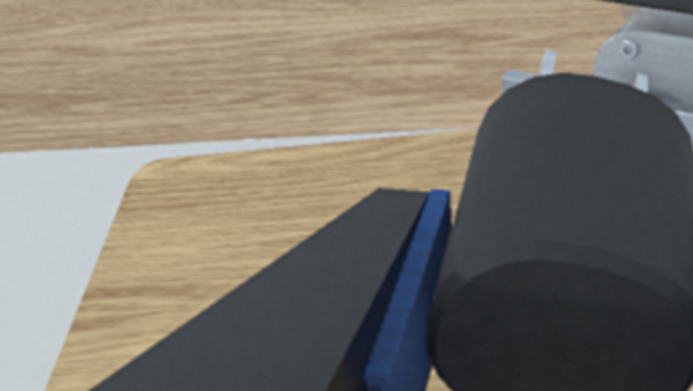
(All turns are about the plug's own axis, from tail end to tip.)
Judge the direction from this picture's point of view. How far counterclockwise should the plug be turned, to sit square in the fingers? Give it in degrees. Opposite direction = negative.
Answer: +13
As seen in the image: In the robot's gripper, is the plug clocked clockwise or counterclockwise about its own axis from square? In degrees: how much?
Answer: Clockwise, 13°
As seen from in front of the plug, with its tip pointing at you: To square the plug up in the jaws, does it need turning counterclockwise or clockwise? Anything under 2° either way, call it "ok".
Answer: Clockwise
